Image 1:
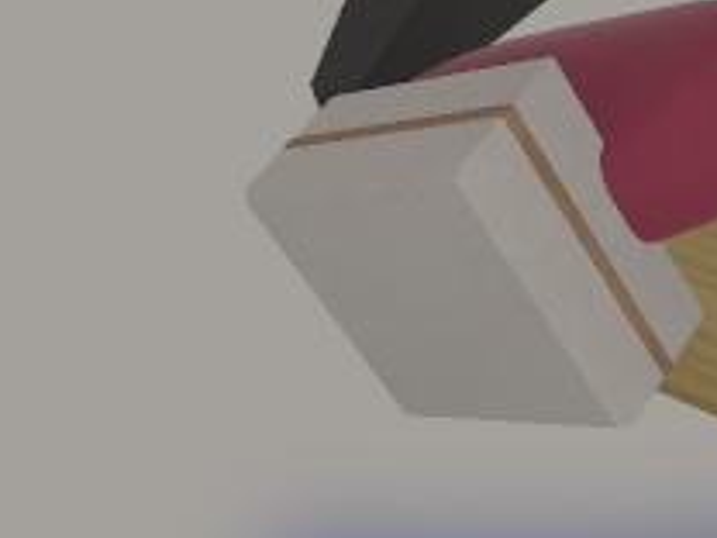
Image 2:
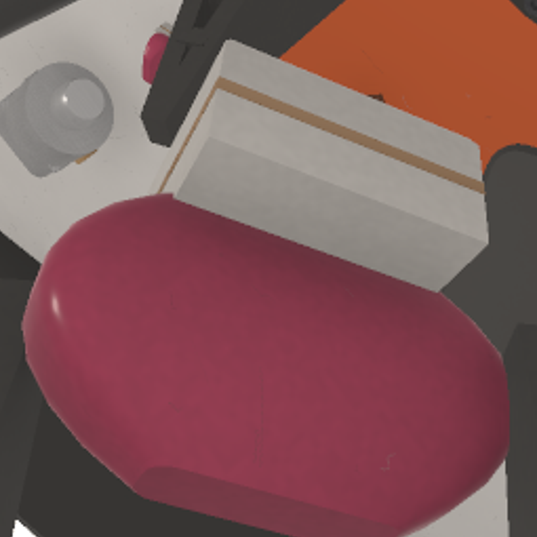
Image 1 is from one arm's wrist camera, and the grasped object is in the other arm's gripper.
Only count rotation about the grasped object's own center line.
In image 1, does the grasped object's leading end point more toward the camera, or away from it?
toward
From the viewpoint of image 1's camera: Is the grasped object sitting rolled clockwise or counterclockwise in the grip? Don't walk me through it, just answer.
counterclockwise
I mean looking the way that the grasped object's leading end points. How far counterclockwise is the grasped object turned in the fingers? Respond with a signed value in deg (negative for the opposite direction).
-22
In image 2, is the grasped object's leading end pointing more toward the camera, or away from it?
away
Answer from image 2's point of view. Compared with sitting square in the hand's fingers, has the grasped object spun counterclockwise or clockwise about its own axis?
clockwise
